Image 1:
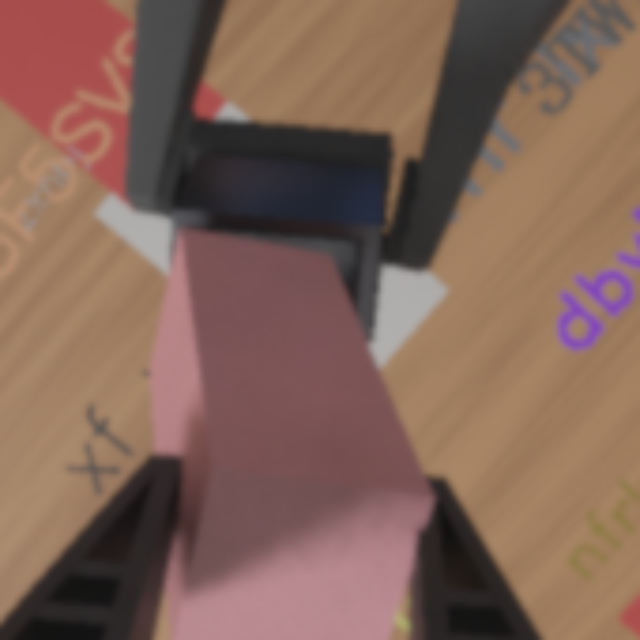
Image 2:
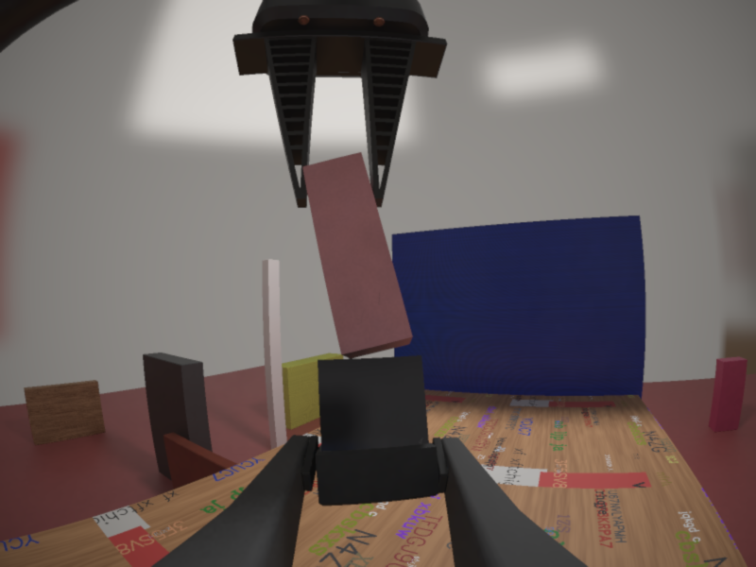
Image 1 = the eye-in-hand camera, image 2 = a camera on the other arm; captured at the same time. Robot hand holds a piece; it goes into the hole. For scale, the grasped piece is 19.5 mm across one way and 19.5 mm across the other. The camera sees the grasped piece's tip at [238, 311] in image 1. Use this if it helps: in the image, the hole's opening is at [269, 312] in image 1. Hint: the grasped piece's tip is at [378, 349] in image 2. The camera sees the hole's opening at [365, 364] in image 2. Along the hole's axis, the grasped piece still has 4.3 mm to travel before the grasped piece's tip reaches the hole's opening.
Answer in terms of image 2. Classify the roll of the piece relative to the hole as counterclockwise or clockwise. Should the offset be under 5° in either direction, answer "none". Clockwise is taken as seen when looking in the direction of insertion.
clockwise
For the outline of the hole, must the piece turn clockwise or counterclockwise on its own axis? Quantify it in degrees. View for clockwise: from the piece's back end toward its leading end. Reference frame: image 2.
10° counterclockwise
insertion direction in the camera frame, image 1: [-0.04, -0.56, 0.82]
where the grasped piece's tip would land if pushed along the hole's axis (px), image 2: [379, 363]
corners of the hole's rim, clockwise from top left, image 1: [193, 232], [356, 245], [343, 389], [188, 376]
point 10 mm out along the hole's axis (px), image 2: [363, 331]
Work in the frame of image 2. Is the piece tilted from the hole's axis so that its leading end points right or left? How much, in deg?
10° right
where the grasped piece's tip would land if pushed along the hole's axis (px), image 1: [242, 297]
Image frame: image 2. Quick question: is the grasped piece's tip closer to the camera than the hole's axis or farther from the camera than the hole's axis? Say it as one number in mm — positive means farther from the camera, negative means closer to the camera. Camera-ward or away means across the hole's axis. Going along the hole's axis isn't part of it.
-1.4
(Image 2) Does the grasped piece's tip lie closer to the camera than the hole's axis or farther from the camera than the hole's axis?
closer
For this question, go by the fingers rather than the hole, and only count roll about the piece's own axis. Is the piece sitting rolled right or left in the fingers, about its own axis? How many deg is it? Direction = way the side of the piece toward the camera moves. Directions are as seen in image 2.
10° left
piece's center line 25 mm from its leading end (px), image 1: [257, 397]
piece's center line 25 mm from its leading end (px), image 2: [358, 269]
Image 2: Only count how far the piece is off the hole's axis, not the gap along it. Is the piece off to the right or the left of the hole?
It's off to the right.
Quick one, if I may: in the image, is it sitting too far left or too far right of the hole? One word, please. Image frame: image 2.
right
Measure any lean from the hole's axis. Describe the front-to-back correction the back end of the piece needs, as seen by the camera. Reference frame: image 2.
Leaning away from the camera
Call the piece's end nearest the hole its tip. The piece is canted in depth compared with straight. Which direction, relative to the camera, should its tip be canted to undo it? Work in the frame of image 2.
Toward the camera
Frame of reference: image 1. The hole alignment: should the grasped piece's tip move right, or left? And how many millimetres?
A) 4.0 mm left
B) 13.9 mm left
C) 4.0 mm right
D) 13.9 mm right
C
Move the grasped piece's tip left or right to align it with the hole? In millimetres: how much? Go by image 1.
4.0 mm right
